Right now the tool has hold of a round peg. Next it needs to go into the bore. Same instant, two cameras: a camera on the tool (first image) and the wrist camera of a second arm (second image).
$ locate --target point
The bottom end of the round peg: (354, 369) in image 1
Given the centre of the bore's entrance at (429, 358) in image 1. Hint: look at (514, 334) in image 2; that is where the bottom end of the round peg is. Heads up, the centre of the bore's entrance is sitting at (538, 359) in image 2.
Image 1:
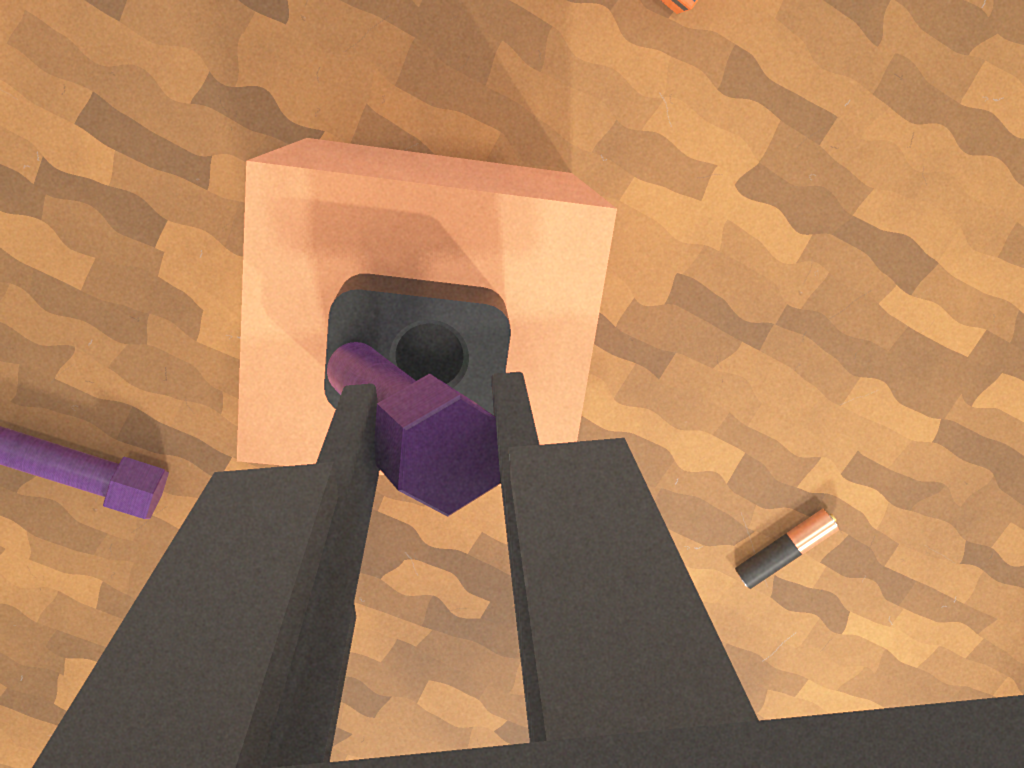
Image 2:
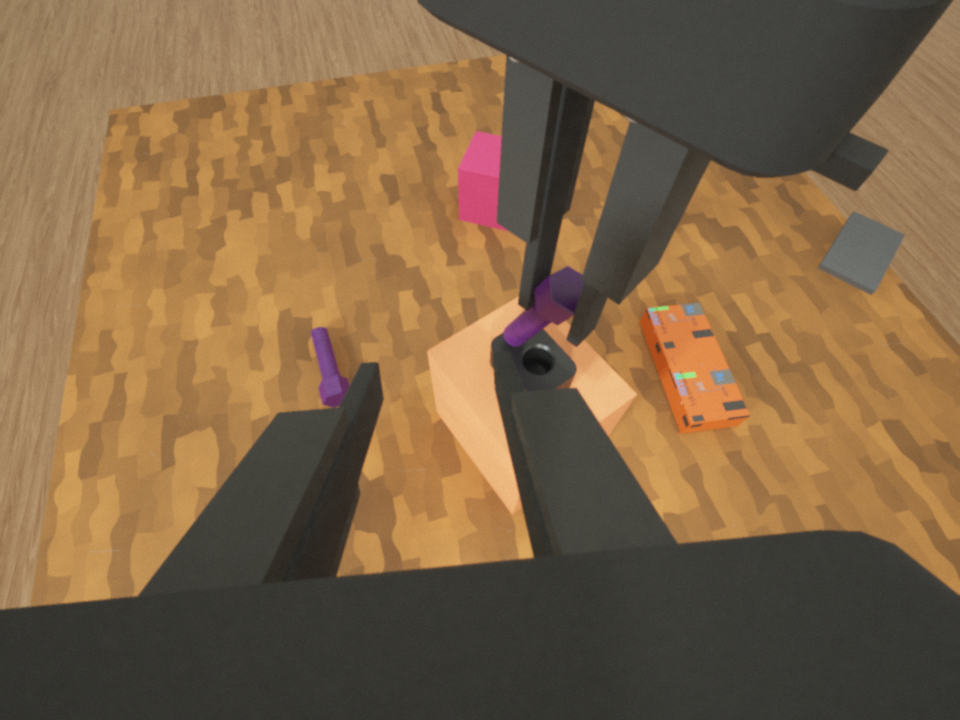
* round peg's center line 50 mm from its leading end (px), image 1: (426, 433)
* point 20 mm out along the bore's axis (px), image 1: (426, 385)
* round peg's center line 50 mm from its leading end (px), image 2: (556, 301)
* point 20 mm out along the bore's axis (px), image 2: (542, 339)
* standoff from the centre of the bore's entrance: 5 mm
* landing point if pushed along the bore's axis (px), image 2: (513, 339)
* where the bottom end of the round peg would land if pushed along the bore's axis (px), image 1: (356, 362)
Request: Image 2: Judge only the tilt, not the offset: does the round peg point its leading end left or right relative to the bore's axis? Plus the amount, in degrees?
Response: left, 20°
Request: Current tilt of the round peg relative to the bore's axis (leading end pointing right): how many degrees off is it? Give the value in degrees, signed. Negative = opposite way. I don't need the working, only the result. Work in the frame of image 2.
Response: -20
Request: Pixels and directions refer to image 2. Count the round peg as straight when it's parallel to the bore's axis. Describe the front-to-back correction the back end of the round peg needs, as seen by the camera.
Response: Leaning away from the camera
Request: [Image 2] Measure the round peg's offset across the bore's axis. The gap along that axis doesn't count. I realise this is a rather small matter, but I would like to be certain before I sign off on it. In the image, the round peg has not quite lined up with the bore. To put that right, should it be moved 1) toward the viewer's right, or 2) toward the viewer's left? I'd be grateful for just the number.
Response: 1
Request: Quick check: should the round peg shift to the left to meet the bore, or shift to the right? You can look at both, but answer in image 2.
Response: It should shift to the right.
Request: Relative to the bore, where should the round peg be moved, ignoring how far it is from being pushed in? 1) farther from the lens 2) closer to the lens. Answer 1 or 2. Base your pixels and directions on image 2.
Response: 2
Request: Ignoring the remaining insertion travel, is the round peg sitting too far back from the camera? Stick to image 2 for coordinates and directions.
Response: Yes.
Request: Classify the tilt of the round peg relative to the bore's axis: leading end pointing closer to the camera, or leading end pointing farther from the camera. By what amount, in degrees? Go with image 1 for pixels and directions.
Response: farther, 9°
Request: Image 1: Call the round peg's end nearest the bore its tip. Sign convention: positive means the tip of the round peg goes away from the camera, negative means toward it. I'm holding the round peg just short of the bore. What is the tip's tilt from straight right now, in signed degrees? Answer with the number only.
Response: 9
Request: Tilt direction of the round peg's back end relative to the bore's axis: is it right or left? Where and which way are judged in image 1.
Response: right
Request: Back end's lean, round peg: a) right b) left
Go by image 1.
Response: a
